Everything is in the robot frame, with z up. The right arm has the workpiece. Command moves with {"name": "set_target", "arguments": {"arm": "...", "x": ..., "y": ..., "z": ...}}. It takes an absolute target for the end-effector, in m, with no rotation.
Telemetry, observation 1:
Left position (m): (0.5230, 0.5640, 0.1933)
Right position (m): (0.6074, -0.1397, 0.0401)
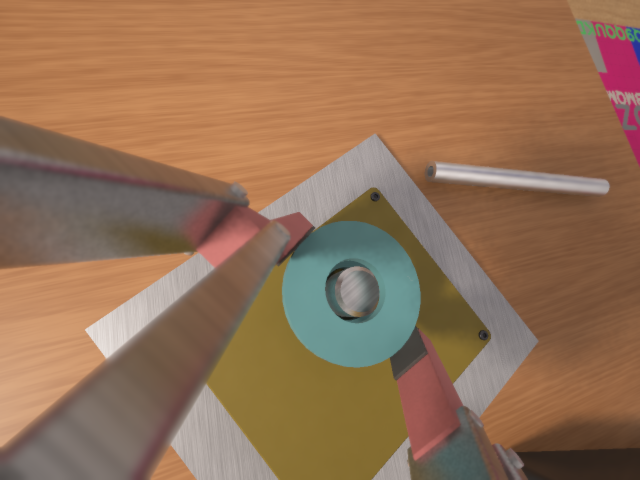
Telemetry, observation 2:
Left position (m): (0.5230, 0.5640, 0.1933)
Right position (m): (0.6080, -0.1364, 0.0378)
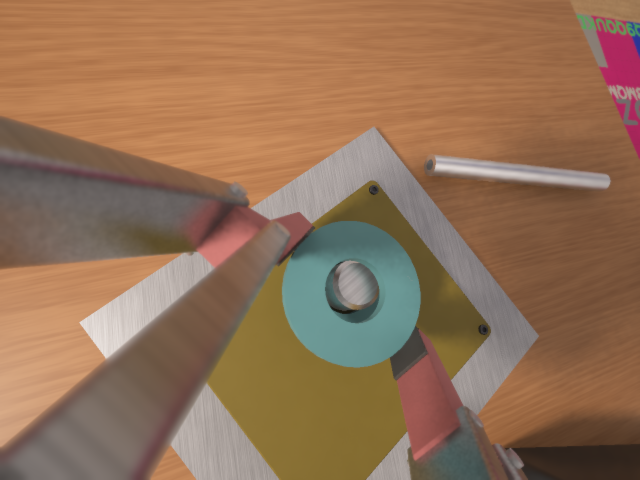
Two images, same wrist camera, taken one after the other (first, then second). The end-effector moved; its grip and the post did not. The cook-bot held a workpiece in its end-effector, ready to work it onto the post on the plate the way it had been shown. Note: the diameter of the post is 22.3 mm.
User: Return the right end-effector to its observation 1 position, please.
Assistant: {"name": "set_target", "arguments": {"arm": "right", "x": 0.6074, "y": -0.1397, "z": 0.0401}}
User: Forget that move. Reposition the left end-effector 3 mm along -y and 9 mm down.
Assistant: {"name": "set_target", "arguments": {"arm": "left", "x": 0.5230, "y": 0.5610, "z": 0.1843}}
